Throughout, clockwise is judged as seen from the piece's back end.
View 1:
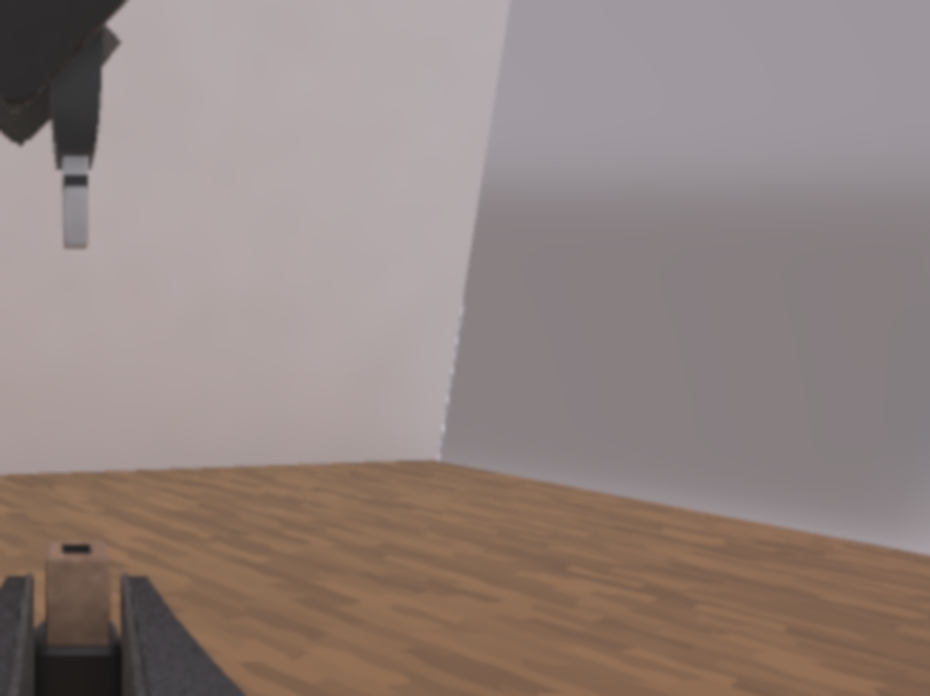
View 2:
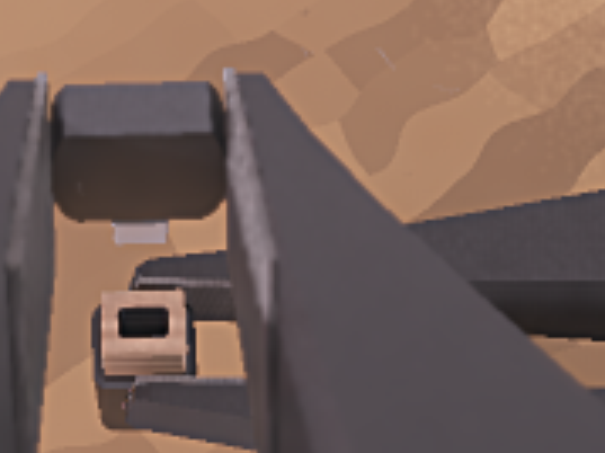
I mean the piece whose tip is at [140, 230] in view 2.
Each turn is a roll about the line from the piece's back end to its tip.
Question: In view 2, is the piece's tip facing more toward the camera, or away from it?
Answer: away
